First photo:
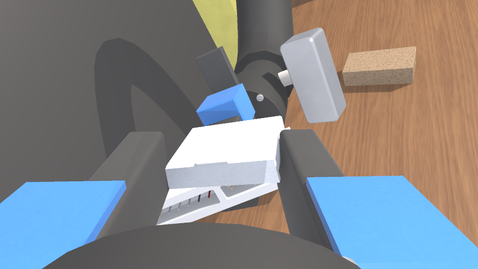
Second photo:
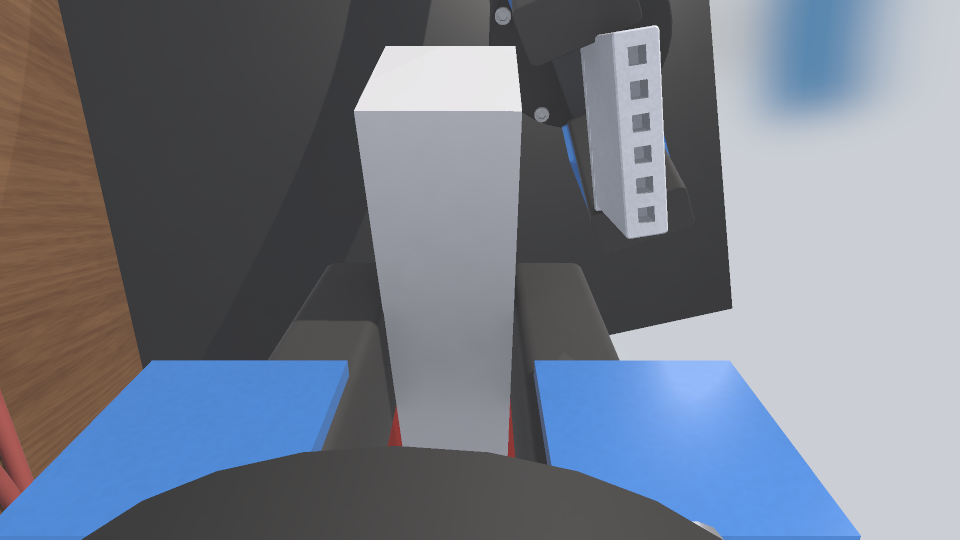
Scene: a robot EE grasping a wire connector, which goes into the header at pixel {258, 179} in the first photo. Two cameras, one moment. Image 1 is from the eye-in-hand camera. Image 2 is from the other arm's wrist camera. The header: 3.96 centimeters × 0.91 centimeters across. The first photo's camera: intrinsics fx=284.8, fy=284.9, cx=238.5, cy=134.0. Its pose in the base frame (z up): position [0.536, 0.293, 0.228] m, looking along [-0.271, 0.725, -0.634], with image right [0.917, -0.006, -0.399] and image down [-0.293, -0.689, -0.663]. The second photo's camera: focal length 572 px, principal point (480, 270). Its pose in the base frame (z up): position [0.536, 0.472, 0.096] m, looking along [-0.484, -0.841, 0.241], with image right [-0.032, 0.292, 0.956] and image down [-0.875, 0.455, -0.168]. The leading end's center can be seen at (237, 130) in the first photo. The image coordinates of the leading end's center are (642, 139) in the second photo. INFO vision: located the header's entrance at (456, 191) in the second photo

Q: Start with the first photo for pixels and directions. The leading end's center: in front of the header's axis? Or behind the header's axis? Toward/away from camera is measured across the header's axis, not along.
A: in front

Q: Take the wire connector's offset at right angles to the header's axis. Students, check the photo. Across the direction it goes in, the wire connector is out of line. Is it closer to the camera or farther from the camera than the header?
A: Closer
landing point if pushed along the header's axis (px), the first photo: (236, 118)

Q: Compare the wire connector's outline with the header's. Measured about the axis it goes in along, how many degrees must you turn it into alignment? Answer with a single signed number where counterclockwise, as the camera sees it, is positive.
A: +9 degrees

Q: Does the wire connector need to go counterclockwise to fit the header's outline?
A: Yes
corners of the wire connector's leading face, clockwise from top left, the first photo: (191, 127), (281, 115), (286, 133), (198, 144)

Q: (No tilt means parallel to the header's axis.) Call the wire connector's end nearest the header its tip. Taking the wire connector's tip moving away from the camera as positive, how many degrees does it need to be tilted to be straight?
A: 8°
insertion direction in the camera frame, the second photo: [-0.02, 0.61, -0.79]
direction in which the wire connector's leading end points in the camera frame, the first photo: [0.23, -0.53, 0.81]

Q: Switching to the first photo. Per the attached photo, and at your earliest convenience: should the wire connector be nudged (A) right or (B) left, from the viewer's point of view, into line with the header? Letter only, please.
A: A
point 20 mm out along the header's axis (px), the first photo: (262, 204)
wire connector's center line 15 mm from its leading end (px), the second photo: (621, 129)
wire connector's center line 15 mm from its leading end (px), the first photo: (227, 152)

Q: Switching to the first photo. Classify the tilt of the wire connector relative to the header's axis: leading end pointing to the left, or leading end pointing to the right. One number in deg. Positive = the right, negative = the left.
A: 16

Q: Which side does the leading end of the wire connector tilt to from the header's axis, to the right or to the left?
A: right
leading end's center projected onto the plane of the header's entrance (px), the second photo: (659, 176)

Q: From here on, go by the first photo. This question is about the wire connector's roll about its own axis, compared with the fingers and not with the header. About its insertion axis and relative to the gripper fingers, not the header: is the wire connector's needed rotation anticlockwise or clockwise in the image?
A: clockwise

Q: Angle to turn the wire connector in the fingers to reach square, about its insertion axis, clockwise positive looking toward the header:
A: +16°
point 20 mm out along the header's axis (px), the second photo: (461, 141)

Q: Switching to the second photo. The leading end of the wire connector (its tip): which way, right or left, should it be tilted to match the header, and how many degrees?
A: Left, 7°
